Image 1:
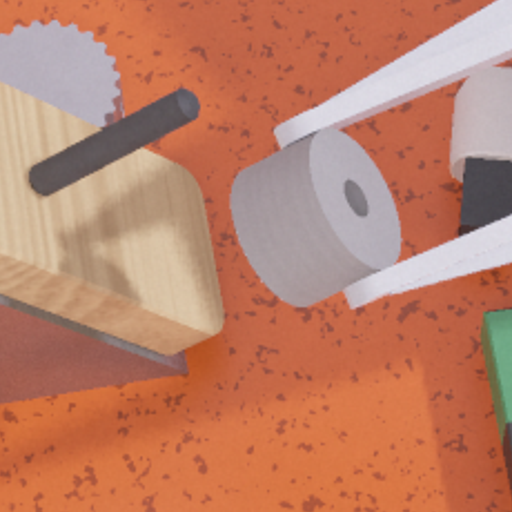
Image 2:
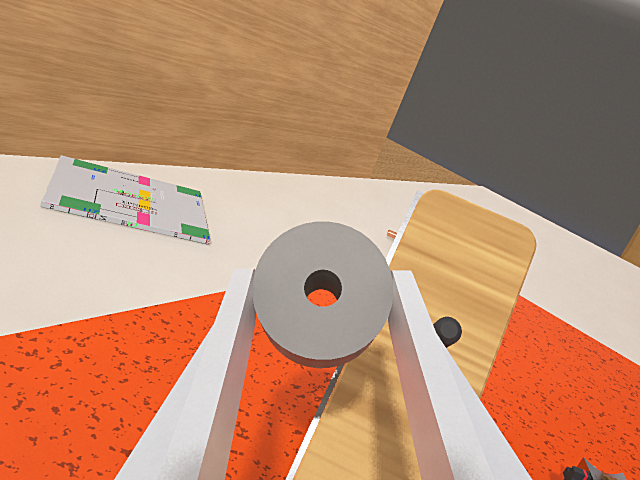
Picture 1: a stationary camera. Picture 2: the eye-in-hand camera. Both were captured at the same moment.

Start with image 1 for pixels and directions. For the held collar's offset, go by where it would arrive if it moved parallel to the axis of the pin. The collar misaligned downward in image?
Yes
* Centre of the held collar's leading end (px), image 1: (276, 237)
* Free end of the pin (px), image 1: (193, 100)
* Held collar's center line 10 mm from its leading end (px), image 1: (317, 217)
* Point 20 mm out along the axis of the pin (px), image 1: (272, 59)
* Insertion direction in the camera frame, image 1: [-0.80, 0.38, 0.47]
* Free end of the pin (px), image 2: (449, 329)
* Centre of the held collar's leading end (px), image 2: (321, 305)
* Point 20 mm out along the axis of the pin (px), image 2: (468, 316)
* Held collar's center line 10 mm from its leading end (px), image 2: (322, 297)
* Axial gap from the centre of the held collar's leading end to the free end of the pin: 7 mm
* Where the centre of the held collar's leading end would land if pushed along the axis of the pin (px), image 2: (320, 311)
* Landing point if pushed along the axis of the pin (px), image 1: (247, 251)
